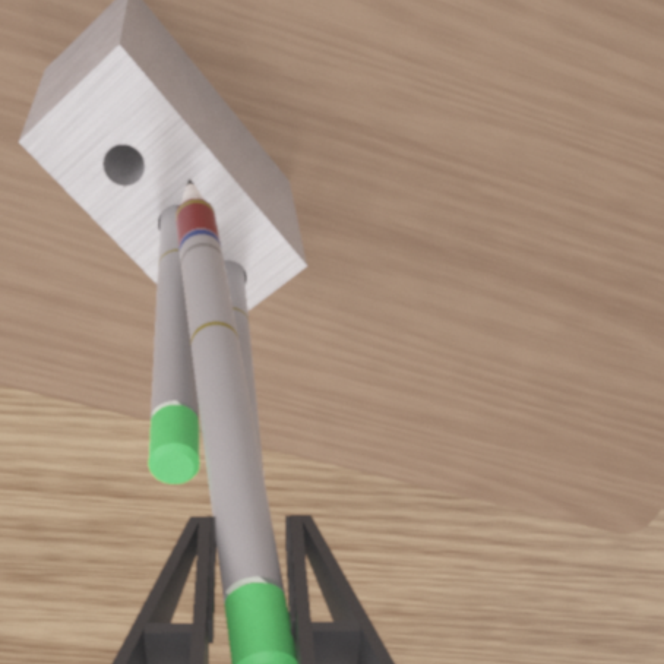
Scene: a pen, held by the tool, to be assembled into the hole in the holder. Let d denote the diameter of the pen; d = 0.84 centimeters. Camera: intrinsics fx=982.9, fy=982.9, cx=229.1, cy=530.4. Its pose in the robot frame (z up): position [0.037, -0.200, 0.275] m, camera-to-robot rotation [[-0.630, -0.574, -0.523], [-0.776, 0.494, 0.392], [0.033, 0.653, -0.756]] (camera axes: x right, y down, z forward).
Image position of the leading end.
(189, 181)

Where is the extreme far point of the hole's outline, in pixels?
(123, 186)

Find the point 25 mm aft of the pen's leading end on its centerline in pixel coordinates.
(198, 239)

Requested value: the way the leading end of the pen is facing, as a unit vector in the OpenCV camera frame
[-0.10, -0.72, 0.69]

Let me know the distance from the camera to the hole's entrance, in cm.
23.7 cm

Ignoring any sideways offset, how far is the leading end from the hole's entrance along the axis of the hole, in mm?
9.7 mm

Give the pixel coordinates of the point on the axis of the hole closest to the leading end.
(121, 181)

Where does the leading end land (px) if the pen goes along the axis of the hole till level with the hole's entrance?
(189, 164)

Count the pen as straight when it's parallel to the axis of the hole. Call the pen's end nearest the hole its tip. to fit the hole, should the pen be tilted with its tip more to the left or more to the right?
right

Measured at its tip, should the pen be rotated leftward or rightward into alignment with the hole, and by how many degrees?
Rightward, 4.4°

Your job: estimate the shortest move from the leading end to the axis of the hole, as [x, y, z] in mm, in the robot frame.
[9.3, 11.5, 0.0]

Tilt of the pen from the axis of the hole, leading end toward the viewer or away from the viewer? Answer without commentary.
Toward

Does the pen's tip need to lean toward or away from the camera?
It needs to lean away from the camera.

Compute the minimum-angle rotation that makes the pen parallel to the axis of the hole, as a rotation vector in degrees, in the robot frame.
[0, 7, 0]

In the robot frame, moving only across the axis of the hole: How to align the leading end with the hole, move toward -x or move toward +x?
+x

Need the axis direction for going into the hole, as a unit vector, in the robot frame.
[0.00, 0.00, -1.00]

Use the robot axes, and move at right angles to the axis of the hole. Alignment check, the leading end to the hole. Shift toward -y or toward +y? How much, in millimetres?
11.5 mm +y
